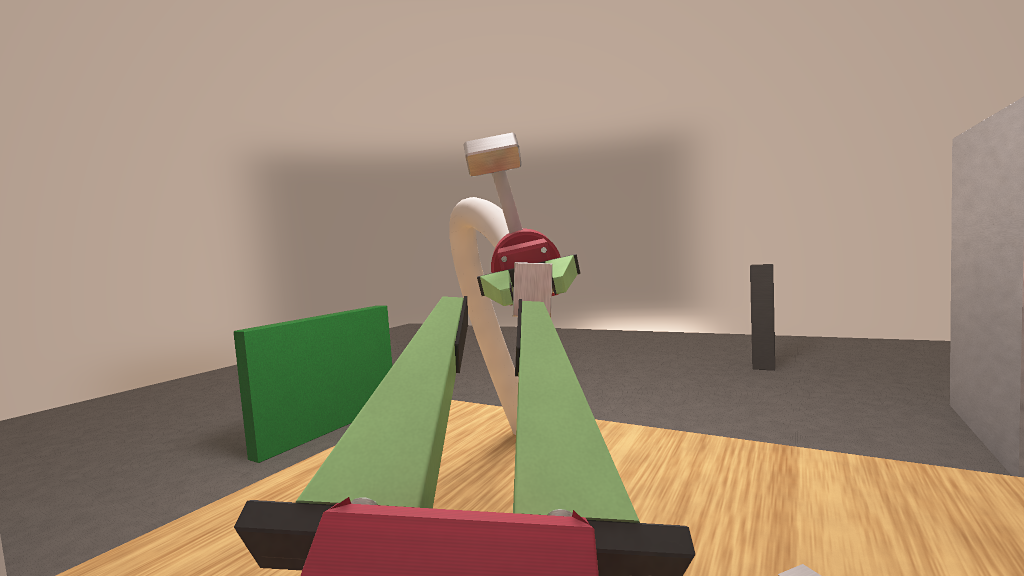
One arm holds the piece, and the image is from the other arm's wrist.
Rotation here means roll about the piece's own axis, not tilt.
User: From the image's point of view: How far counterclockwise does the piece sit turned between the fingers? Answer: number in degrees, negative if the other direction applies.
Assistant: -15
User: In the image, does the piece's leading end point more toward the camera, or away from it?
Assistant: toward
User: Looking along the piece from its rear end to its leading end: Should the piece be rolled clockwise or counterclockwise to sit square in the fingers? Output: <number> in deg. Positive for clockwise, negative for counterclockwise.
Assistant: +15
